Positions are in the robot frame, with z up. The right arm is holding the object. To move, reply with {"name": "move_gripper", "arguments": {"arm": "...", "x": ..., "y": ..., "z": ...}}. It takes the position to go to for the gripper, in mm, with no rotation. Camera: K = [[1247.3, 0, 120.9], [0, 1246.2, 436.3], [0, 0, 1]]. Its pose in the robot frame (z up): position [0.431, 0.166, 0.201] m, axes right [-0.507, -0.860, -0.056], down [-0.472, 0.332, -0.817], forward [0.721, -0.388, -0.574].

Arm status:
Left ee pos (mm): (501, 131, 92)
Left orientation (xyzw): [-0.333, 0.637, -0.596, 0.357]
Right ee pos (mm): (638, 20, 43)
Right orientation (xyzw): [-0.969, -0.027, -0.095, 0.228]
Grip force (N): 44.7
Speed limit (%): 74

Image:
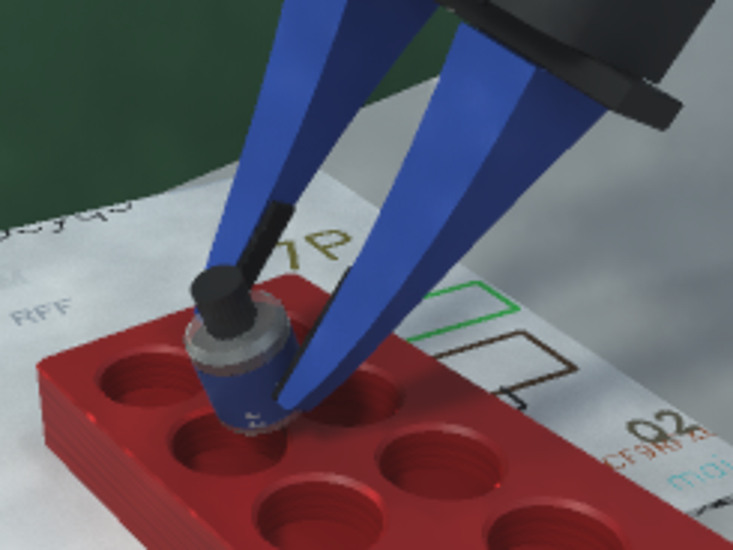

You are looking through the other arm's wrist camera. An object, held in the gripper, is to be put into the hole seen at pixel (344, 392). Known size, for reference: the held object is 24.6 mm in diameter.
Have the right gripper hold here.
{"name": "move_gripper", "arguments": {"arm": "right", "x": 638, "y": 20, "z": 43}}
